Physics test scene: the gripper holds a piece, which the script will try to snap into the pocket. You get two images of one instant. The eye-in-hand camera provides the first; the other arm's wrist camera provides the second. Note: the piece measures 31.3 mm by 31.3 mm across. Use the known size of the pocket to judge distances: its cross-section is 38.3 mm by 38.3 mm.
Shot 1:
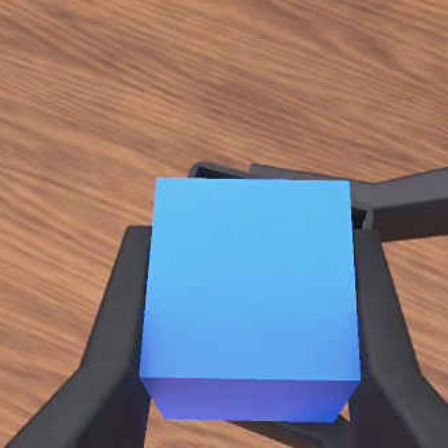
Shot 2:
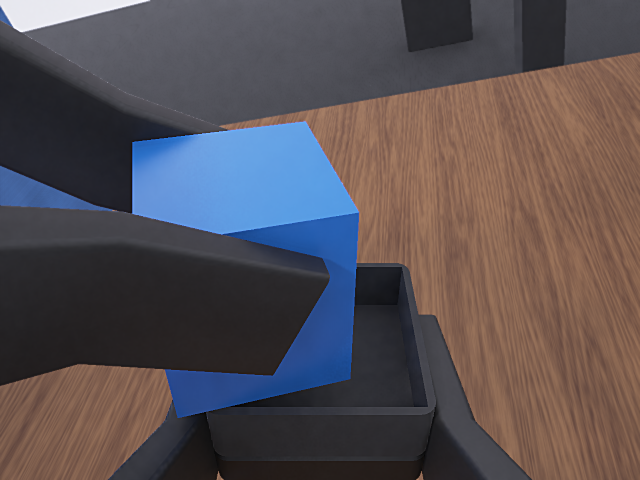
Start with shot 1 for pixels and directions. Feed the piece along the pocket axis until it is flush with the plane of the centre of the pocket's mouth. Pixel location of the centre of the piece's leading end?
(250, 336)
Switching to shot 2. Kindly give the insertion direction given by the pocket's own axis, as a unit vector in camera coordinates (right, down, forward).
[0.00, 0.80, 0.61]
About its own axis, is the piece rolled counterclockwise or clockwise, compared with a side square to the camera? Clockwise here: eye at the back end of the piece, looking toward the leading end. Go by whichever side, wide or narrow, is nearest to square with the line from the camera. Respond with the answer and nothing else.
counterclockwise
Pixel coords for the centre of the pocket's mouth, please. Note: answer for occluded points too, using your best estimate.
(320, 327)
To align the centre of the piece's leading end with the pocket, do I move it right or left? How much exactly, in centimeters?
right, 1.38 cm
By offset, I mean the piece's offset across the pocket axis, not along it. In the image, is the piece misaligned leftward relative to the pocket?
Yes
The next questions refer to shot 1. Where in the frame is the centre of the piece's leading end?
(250, 335)
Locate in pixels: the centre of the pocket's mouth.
(257, 268)
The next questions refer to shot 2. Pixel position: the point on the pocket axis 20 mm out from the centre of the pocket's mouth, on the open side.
(320, 251)
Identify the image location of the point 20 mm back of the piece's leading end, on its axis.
(243, 257)
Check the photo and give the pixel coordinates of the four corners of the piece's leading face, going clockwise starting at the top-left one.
(168, 297), (308, 272), (350, 379), (177, 418)
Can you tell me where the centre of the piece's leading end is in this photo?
(252, 335)
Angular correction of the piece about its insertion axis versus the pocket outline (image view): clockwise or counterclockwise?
clockwise
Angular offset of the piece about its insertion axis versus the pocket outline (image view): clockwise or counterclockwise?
counterclockwise
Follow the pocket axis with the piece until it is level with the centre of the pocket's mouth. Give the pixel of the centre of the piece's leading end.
(252, 336)
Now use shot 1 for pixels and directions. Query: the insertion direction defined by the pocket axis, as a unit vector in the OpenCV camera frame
[-0.01, 0.51, 0.86]
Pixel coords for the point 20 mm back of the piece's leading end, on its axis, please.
(250, 305)
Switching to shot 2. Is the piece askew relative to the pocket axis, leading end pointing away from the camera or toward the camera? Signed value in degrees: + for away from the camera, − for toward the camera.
0.0
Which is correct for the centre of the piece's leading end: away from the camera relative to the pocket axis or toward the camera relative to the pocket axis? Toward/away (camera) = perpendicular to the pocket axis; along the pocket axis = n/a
toward
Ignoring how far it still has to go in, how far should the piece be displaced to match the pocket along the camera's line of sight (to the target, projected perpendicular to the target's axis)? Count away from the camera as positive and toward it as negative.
+1.2 mm
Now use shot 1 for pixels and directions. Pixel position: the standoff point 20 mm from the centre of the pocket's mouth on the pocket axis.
(258, 231)
